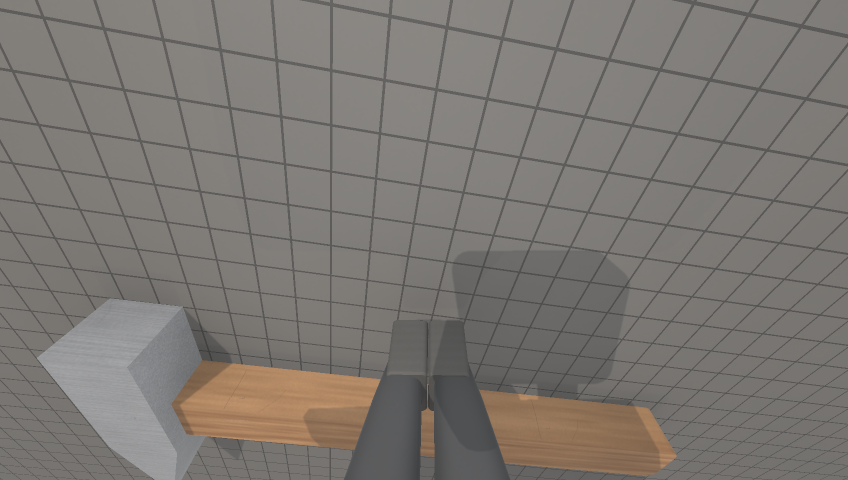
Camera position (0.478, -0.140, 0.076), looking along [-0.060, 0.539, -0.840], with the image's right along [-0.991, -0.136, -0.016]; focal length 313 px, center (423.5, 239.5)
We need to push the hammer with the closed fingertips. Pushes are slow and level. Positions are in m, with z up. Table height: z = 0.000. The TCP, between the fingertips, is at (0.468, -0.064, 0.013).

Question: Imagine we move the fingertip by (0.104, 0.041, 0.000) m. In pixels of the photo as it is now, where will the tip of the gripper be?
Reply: (118, 385)

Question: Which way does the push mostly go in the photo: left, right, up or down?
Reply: left

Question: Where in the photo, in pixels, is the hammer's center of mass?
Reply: (191, 399)

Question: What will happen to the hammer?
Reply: It slides, and turns counterclockwise by about 25° (seen from above).

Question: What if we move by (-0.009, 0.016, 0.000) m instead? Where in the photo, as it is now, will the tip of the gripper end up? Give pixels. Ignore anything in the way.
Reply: (447, 374)
